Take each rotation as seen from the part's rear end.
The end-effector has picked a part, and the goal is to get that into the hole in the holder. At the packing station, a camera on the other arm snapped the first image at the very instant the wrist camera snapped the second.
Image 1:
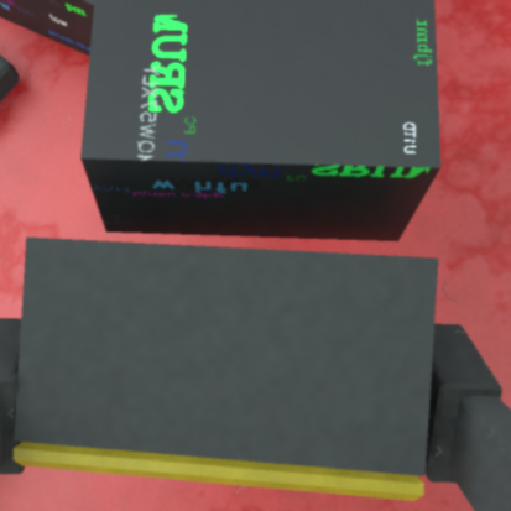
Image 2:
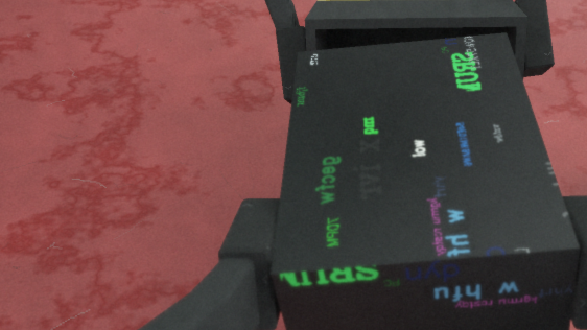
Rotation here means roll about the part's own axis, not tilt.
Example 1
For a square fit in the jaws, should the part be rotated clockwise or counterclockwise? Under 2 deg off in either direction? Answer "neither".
Clockwise
